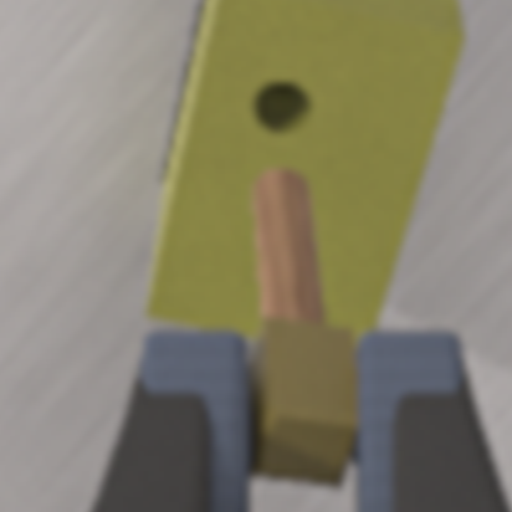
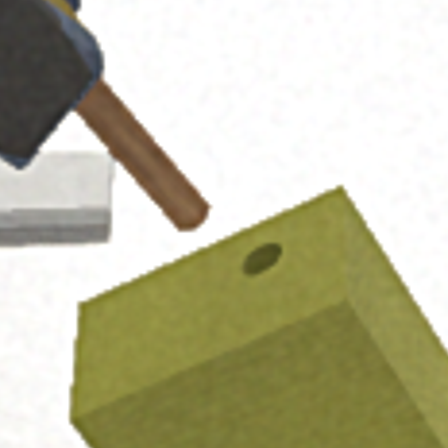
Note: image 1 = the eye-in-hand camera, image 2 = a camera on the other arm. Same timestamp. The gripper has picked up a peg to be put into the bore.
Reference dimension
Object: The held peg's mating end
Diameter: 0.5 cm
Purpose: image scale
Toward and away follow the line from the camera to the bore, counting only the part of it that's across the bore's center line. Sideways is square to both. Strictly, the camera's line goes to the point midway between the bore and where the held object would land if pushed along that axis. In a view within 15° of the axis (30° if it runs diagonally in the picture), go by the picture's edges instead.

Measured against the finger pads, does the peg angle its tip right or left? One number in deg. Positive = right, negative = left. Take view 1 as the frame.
-4
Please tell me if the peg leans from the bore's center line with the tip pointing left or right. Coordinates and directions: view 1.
left
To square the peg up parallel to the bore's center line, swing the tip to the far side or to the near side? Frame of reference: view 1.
far side
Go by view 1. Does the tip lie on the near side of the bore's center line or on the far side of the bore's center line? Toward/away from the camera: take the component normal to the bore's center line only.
far side
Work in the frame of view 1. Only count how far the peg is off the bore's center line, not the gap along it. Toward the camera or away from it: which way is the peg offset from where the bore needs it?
Away
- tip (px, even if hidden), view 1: [281, 188]
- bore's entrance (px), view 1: [282, 107]
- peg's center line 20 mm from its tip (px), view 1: [294, 324]
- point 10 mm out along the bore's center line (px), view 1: [280, 156]
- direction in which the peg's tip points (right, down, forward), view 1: [-0.07, -0.64, 0.77]
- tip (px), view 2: [195, 219]
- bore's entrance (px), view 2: [261, 259]
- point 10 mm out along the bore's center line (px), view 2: [219, 195]
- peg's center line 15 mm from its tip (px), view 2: [119, 131]
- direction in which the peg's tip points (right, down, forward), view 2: [0.52, 0.55, 0.65]
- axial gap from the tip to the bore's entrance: 9 mm
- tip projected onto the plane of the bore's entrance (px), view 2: [234, 276]
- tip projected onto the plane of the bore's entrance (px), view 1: [282, 143]
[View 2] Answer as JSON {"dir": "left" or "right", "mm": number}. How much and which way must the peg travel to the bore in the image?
{"dir": "right", "mm": 4}
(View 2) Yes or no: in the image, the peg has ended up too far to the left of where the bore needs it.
Yes
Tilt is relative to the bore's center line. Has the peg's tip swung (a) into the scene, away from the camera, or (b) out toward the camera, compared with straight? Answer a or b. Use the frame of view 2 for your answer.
a
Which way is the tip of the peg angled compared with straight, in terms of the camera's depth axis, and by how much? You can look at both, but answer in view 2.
Away from the camera, 3°
